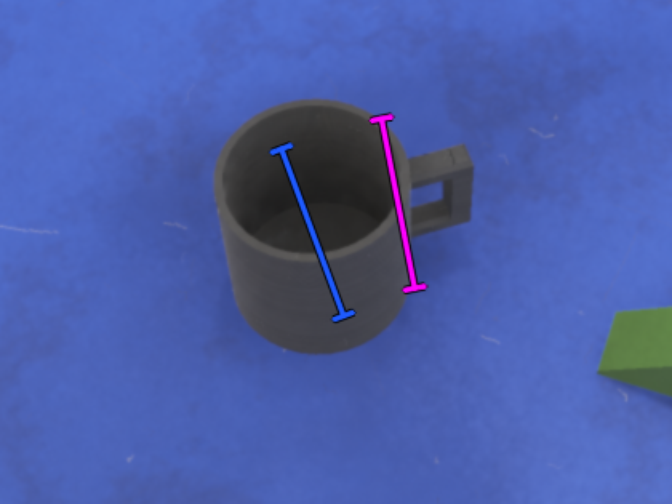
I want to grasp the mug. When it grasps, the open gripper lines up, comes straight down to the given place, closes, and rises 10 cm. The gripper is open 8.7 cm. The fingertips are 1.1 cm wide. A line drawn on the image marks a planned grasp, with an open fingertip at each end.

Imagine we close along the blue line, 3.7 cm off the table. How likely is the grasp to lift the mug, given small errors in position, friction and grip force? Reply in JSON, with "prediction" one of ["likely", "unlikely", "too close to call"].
{"prediction": "likely"}
